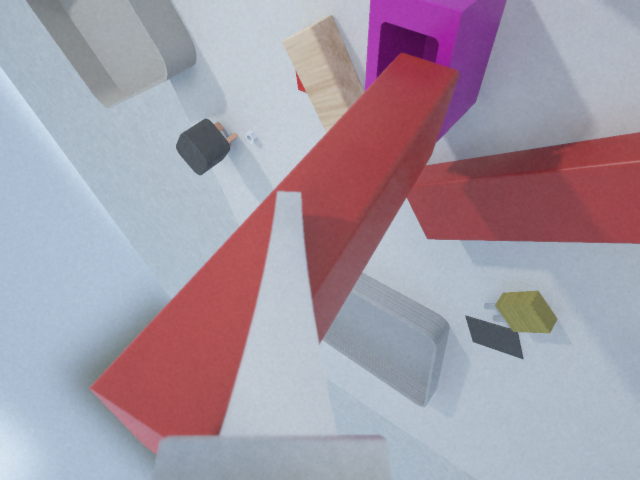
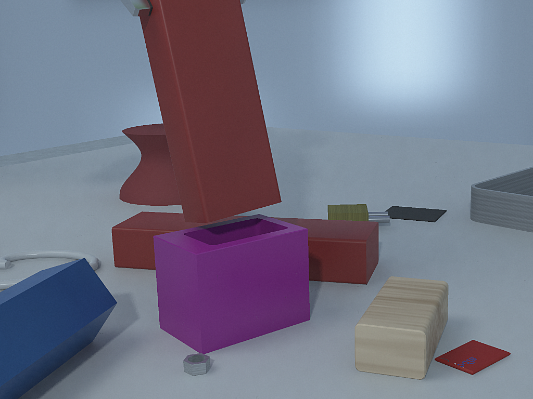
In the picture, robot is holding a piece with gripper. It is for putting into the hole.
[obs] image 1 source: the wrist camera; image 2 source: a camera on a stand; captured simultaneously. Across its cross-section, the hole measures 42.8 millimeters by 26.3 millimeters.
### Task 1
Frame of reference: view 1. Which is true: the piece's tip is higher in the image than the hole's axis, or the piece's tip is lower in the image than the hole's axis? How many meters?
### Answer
0.0127 m lower
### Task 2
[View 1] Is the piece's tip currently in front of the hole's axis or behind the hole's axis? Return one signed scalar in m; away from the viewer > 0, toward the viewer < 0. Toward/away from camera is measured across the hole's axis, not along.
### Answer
-0.0015
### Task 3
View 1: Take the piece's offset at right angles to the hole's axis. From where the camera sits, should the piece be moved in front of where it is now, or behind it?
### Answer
behind
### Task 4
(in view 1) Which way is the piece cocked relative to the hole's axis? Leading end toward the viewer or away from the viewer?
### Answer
Away
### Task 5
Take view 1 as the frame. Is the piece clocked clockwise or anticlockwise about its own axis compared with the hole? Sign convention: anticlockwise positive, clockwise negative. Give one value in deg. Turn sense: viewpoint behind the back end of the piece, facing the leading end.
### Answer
-3.9
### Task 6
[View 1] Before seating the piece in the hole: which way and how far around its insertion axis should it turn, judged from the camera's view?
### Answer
counterclockwise 3.9°
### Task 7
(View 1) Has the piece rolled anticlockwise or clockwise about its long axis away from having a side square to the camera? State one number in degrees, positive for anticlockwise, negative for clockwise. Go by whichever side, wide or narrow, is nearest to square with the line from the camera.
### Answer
18.3
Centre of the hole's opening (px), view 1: (402, 80)
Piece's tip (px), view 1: (415, 109)
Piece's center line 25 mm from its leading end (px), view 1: (393, 139)
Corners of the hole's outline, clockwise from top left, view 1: (381, 20), (440, 39), (421, 133), (373, 112)
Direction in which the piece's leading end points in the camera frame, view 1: [0.47, -0.65, 0.59]
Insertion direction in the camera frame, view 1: [0.63, -0.62, 0.47]
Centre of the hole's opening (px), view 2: (236, 230)
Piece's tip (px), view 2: (233, 211)
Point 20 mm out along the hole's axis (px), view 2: (234, 188)
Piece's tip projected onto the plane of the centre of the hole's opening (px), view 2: (233, 223)
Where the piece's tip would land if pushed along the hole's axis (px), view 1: (423, 102)
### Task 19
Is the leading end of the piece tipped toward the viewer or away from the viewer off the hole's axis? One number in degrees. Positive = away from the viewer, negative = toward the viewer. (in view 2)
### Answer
-6.8
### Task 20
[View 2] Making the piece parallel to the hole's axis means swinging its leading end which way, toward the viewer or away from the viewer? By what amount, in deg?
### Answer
6.8° away
